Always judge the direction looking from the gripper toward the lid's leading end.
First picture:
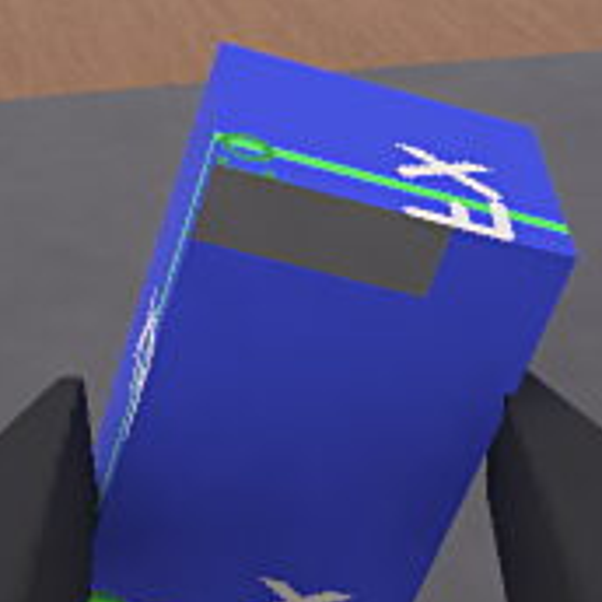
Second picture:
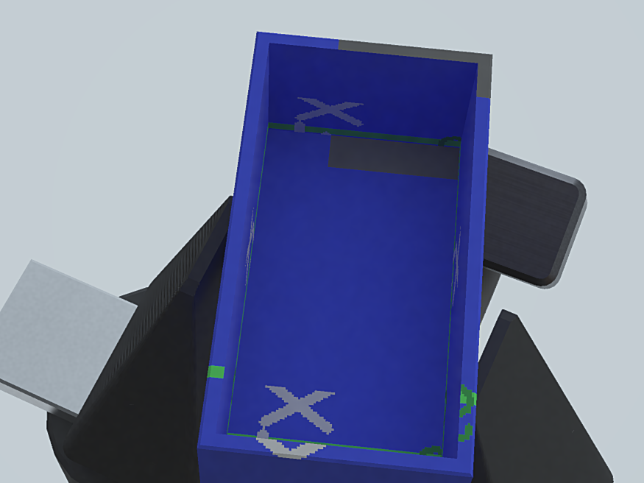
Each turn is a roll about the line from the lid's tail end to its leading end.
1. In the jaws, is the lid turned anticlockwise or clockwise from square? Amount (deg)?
Clockwise, 19°
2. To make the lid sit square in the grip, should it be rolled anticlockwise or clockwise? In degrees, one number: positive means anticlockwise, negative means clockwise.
19
